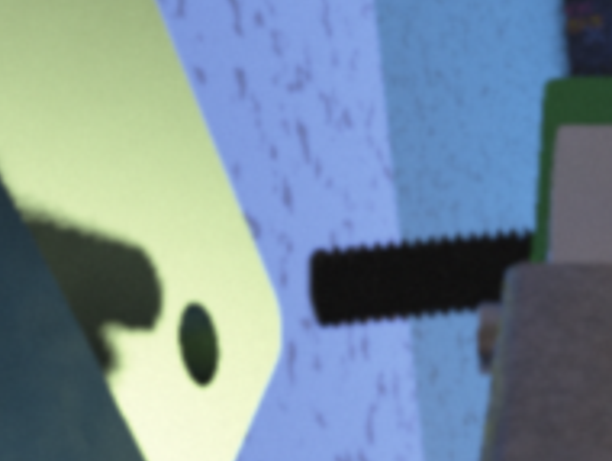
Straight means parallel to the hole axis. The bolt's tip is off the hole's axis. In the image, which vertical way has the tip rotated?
Up
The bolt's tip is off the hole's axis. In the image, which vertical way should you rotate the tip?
Down
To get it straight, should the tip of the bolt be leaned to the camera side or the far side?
Lean it 5° to the far side.
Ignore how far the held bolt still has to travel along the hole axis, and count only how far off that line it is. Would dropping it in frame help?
Yes
